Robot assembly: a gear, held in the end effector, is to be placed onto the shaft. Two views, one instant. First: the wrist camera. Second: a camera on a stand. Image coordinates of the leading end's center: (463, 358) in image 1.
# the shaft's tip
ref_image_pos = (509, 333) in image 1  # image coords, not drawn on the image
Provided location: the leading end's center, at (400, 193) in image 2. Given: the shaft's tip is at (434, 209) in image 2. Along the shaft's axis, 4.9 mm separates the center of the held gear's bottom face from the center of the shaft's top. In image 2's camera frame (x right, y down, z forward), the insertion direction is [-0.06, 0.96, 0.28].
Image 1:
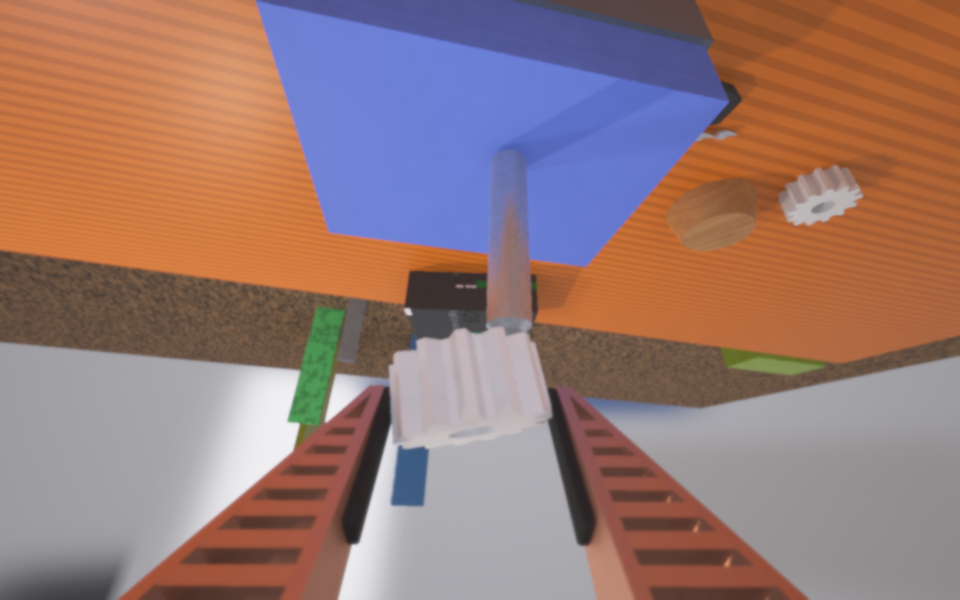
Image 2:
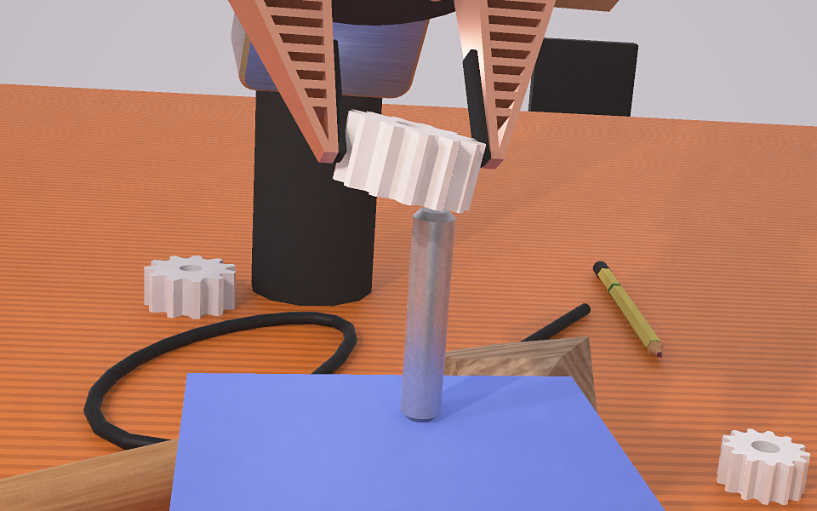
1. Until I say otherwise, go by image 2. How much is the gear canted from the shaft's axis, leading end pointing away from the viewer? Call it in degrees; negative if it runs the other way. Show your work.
If it were straight, the gear would be seen about 77° from end-on
It's seen about 83° from end-on
Its rear end leans 83 - 77 = 6° away from the viewer, so its leading end points toward the viewer
=> -6

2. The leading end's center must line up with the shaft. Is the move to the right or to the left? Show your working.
Leading end at (400, 193), shaft at (434, 209)
Gap along the axis ≈ 4.9 mm
Pushed straight on, it lands at (399, 214)
Its miss has a component of 34.8 px to the left
Scale that way ≈ 4.26 px/mm
Offset = 34.8 / 4.26 = 8.2 mm
=> right

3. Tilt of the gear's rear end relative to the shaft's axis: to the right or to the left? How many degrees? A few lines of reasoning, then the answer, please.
Leading end at (400, 193)
10 mm back along its center line: (411, 151)
If it were straight, that would be at (403, 150)
The difference has a component of 7.8 px to the right
At about 4.37 px/mm, that's 7.8 / 4.37 = 1.8 mm
Its rear end leans asin(1.8 / 10) = 10° that way, so its leading end points to the left
=> right, 10°

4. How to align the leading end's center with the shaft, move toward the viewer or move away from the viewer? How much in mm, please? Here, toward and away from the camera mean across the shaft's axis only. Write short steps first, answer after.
Image 2: leading end at (400, 193), shaft at (434, 209)
Image 1: leading end at (463, 358), shaft at (509, 333)
Let g be the gap along the axis, d the offset away from image 2's camera, and s the offset to the right in image 2
s ≈ -8.2 mm
In image 2 it looks 3.2 mm out along the axis: 0.97 g + 0.24 d = 3.2
In image 1 it looks 5.6 mm out along the axis: 0.93 g - 0.33 d + 0.15 s = 5.6
Solving: g = 5.0 mm, d = -6.7 mm
=> away, 6.7 mm

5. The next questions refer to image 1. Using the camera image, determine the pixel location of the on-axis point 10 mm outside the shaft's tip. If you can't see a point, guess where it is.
(509, 378)

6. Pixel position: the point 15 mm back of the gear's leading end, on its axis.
(474, 428)

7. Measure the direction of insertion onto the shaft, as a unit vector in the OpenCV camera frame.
[0.04, -0.89, 0.45]

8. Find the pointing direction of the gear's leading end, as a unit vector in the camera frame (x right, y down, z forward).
[-0.16, -0.86, 0.48]

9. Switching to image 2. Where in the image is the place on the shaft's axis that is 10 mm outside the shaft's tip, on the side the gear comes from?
(437, 168)

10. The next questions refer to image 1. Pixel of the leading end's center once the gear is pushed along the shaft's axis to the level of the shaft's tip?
(464, 337)
